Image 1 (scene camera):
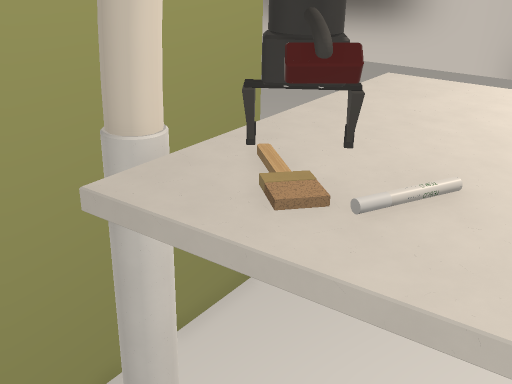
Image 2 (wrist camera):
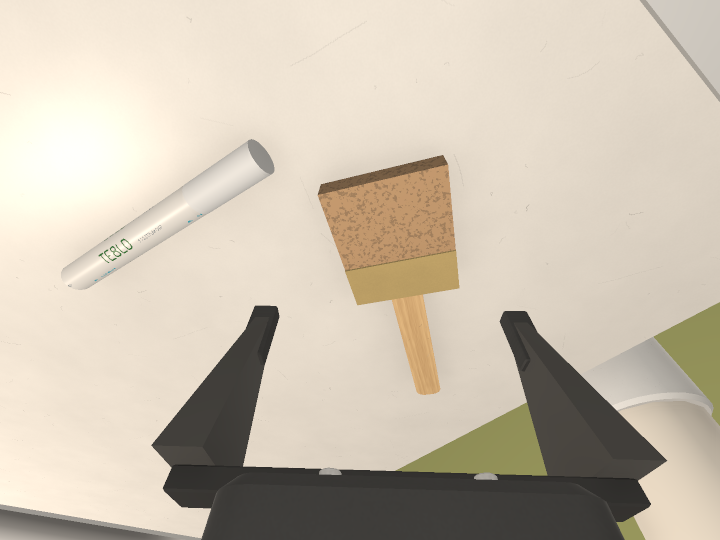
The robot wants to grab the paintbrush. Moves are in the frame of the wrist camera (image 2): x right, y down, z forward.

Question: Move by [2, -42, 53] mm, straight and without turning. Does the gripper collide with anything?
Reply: Yes

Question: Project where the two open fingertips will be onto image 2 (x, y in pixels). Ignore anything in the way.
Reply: [304, 227] and [463, 230]

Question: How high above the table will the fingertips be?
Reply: -14 mm

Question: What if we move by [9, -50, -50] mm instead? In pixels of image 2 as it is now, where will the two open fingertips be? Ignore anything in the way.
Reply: [264, 144] and [623, 148]

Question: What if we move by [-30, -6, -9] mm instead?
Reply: [195, 298] and [433, 303]
